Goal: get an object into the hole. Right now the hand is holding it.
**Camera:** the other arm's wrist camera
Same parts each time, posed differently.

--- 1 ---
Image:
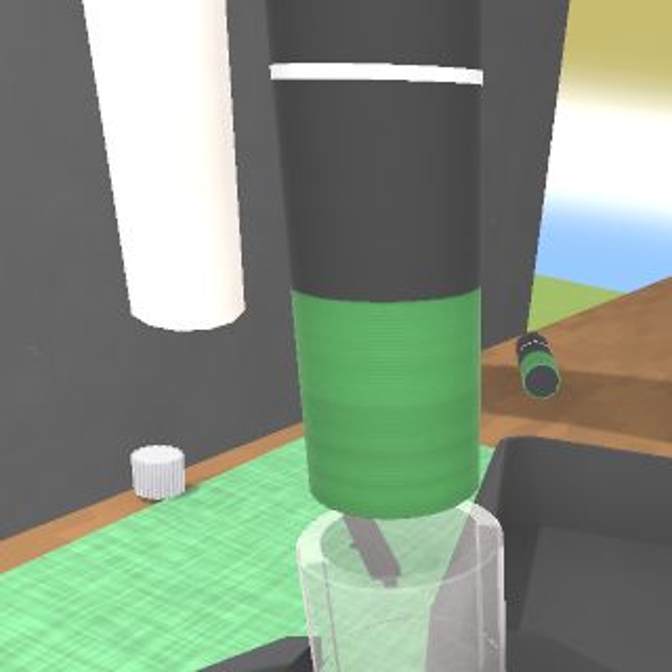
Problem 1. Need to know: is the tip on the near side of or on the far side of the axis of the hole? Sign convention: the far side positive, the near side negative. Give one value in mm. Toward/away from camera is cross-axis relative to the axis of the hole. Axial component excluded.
-6

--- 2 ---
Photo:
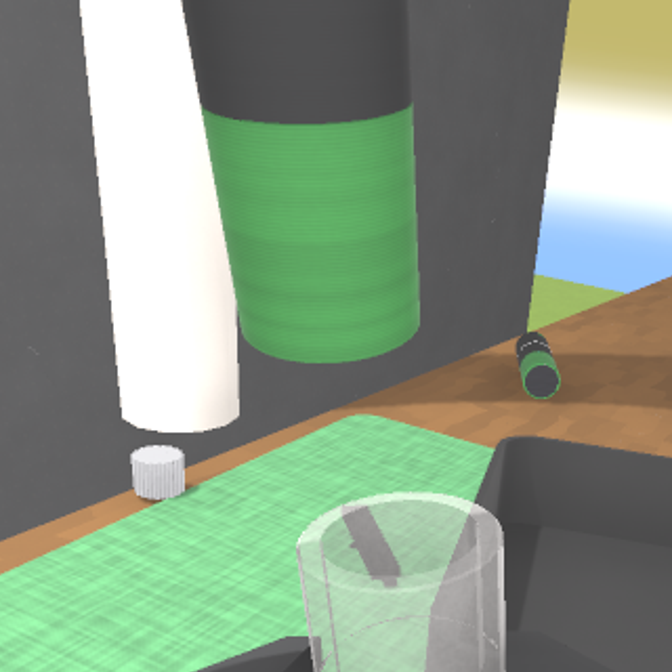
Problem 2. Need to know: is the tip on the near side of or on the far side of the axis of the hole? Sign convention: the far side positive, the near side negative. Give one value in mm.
0
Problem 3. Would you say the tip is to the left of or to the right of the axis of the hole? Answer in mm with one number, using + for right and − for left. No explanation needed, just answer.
-6

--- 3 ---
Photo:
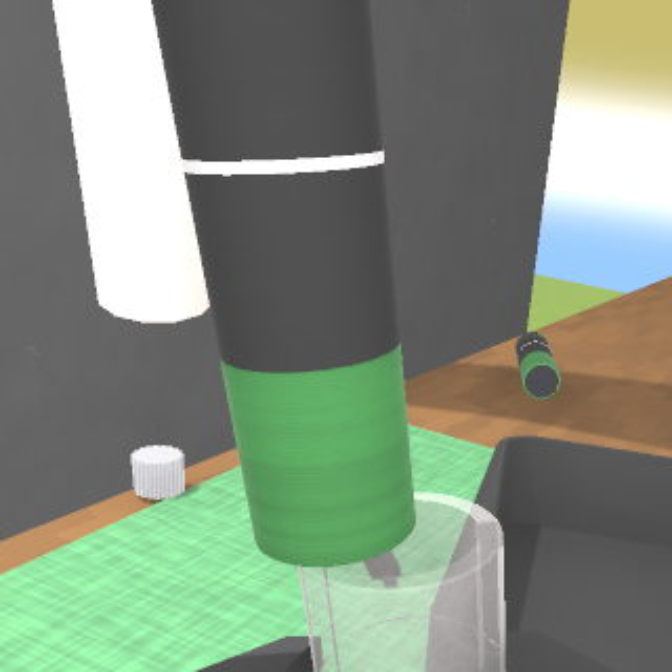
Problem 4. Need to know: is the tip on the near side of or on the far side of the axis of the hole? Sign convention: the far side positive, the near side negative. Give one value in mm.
-2
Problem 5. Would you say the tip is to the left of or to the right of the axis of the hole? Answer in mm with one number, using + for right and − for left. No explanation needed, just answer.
-8
